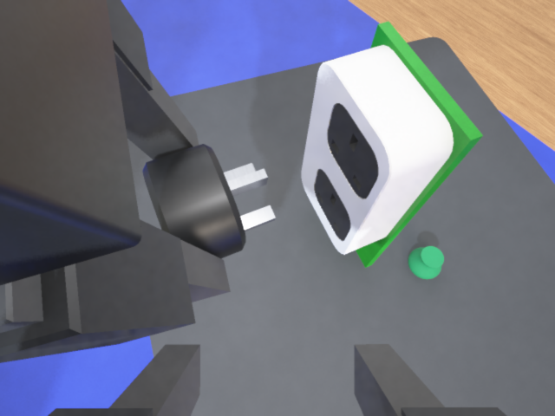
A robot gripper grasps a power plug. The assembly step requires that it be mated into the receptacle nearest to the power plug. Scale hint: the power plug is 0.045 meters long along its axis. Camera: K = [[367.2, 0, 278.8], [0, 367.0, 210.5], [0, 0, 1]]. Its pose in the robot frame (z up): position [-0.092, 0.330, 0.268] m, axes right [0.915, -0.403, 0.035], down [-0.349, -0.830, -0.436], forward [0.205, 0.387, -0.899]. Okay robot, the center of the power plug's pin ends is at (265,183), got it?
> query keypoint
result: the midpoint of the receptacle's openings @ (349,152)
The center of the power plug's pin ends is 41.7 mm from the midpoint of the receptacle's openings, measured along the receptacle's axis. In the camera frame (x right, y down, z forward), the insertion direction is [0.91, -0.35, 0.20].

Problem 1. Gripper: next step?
Roll the power plug 9° counterclockwise, as seen from its rear end. Then push it straight in.

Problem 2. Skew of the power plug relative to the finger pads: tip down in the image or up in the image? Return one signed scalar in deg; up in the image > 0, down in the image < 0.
9

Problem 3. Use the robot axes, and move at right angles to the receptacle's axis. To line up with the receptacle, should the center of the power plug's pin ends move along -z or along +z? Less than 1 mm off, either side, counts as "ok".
ok

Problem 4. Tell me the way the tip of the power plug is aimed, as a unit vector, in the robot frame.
[1.00, 0.00, 0.00]

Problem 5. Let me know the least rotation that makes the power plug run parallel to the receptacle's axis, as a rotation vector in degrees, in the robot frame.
[0, 0, 0]

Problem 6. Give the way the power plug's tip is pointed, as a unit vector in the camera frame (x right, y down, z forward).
[0.91, -0.35, 0.20]

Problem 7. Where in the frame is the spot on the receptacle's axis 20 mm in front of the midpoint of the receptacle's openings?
(310,167)

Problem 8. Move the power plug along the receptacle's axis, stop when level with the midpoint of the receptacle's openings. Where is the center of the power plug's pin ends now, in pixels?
(349,152)

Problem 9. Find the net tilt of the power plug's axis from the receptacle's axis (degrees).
0
